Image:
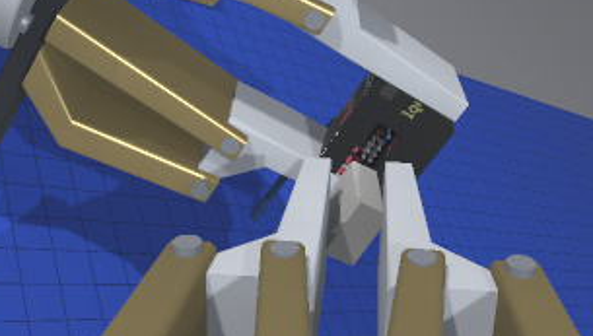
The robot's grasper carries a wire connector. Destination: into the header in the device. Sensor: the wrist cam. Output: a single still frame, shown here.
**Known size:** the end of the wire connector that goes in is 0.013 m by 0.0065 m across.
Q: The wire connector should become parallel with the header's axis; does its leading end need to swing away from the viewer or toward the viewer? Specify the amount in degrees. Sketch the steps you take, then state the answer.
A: Leading end at (349,187)
10 mm back along its center line: (353,214)
If it were straight, that would be at (345,209)
The difference has a component of 3.9 px away from the viewer
At about 4.18 px/mm, that's 3.9 / 4.18 = 0.9 mm
Its tail end leans asin(0.9 / 10) = 5° that way, so its leading end points toward the viewer
=> 5° away
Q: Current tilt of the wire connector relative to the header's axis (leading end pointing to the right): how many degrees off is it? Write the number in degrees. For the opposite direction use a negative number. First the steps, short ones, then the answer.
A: Leading end at (349,187)
10 mm back along its center line: (353,214)
If it were straight, that would be at (345,209)
The difference has a component of 8.5 px to the right
At about 4.8 px/mm, that's 8.5 / 4.8 = 1.8 mm
Its tail end leans asin(1.8 / 10) = 10° that way, so its leading end points to the left
=> -10
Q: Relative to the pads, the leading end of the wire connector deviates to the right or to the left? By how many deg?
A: 7° left
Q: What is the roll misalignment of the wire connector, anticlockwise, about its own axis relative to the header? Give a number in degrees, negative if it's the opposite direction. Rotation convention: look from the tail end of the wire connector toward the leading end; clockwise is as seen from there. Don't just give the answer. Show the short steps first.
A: Across its leading end, its midline runs from (336,181) to (362,193)
Matched to the header, that would run from (337,181) to (361,193)
So it's rolled about 2° anticlockwise
=> 2
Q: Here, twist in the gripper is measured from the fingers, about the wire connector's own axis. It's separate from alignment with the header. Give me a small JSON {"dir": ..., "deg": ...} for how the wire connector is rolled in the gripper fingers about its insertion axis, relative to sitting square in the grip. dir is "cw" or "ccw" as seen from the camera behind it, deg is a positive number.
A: {"dir": "cw", "deg": 29}
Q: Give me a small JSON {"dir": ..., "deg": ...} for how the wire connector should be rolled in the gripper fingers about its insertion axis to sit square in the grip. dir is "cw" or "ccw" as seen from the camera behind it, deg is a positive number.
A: {"dir": "ccw", "deg": 29}
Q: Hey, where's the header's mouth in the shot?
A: (375,149)
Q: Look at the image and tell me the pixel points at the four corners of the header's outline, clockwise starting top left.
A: (379,122), (402,136), (371,176), (349,162)
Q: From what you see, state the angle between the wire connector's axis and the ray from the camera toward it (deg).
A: 35
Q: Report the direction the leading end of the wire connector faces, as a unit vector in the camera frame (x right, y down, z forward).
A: [-0.07, -0.50, 0.86]
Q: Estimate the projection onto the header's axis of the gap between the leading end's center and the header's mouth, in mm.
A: 21.9
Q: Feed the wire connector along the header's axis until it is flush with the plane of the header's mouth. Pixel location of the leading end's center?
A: (356,145)
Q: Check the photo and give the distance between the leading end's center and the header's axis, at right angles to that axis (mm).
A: 4.7
